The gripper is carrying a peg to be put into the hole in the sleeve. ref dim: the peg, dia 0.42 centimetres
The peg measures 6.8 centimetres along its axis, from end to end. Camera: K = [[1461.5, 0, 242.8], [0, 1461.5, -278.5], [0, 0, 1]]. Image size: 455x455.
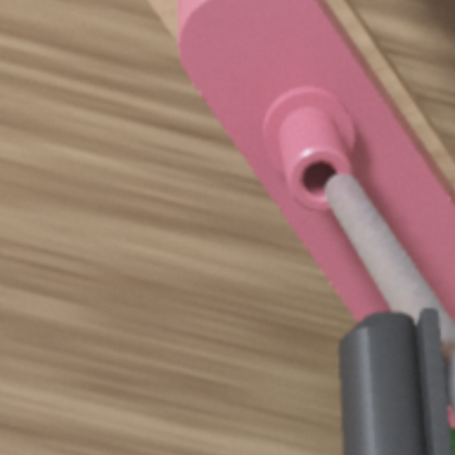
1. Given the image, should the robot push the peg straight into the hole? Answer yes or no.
No. Tilt the peg's tail end 6° to the left, pivoting on its tip. Shift the peg 0.21 cm to the left and 0.09 cm away from the viewer. Then slide it straight in.

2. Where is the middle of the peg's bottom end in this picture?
x=341, y=190

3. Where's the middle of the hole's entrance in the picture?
x=320, y=180

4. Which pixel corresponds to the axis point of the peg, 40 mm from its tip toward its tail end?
x=427, y=325

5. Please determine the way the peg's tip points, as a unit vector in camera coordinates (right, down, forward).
[-0.13, 0.01, 0.99]

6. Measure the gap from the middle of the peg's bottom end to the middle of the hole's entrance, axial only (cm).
0.72 cm

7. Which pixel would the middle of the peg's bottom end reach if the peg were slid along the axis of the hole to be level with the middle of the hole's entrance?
x=335, y=169

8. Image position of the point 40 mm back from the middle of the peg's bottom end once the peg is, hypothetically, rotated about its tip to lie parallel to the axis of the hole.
x=390, y=352
